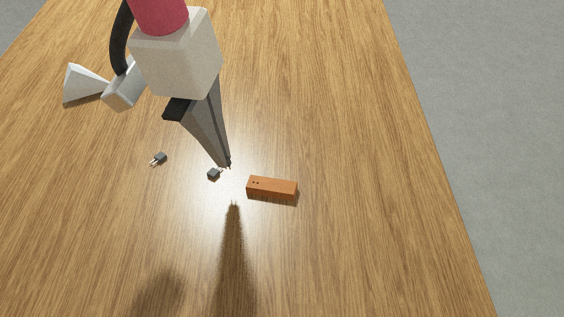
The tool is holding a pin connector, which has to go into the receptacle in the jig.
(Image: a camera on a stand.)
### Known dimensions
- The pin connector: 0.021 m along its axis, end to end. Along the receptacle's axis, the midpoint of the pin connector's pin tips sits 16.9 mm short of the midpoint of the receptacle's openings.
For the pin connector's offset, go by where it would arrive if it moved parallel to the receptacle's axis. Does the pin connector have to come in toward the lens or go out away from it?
in
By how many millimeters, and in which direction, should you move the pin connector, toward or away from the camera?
11 mm toward the camera
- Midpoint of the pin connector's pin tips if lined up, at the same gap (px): [254, 172]
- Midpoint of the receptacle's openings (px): [255, 182]
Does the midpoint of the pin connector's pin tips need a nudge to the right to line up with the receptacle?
Yes
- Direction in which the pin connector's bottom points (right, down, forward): [0.15, 0.60, 0.78]
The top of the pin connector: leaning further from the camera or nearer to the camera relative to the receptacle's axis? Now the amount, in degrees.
Unclear from this view: somewhere between 37° nearer and 25° further. I'd look again from closer, or from another side.
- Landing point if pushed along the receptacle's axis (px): [229, 178]
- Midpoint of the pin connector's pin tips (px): [228, 168]
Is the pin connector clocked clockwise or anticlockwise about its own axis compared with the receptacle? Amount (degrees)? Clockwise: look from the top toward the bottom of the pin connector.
Can't tell exactly from this view: probably between 39° clockwise and 17° anticlockwise. I'd look again from closer, or from another side.
